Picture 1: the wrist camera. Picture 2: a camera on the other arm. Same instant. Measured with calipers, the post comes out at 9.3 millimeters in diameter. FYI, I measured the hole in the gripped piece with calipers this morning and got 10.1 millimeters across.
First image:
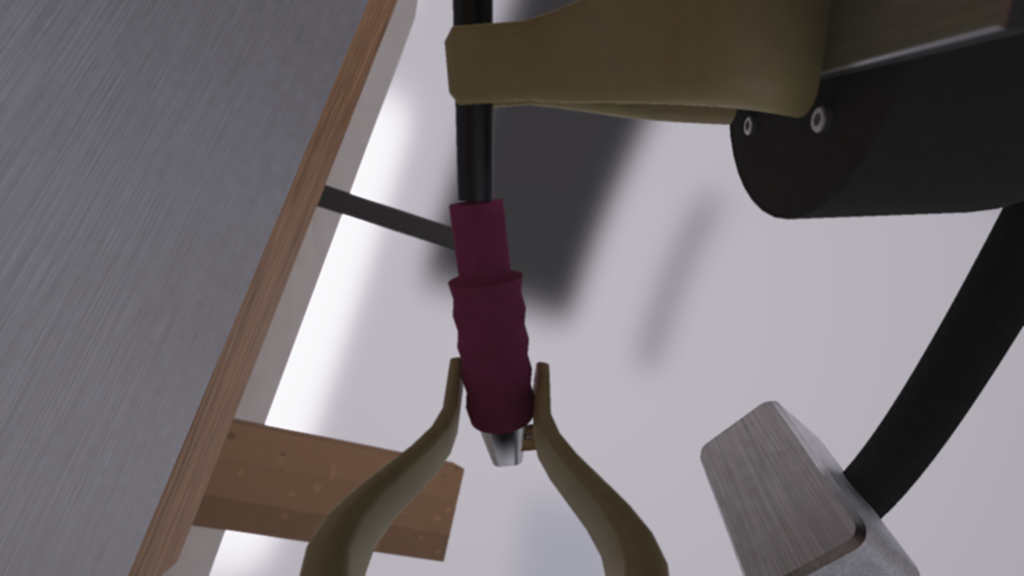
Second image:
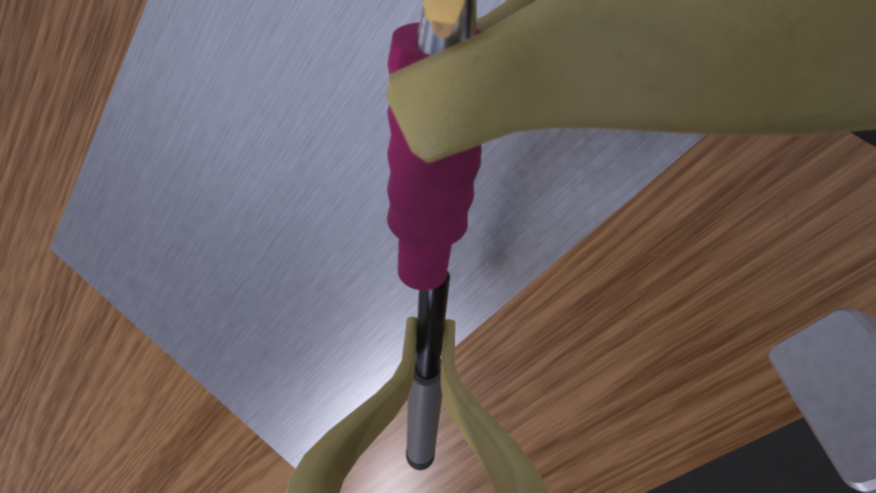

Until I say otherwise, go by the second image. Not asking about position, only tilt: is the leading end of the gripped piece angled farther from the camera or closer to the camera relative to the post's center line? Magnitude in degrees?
6.8 degrees farther
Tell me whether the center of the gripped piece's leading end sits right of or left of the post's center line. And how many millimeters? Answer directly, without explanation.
4 mm left
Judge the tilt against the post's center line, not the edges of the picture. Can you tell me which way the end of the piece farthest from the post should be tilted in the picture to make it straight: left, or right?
Left
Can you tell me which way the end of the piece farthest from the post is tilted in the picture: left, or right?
Right
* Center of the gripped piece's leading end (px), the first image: (476, 201)
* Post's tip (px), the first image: (475, 199)
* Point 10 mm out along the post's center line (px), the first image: (476, 237)
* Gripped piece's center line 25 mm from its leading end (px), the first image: (486, 290)
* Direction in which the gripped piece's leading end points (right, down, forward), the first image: [-0.10, -0.96, -0.25]
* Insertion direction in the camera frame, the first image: [0.01, -0.95, -0.30]
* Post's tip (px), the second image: (434, 276)
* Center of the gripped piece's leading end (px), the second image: (422, 271)
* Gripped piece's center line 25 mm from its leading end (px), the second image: (428, 208)
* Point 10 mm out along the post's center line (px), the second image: (436, 250)
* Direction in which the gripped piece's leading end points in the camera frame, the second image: [-0.10, 0.69, 0.72]
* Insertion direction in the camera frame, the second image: [-0.06, 0.77, 0.64]
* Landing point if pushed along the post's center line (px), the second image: (422, 273)
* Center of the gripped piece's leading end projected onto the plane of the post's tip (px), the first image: (475, 197)
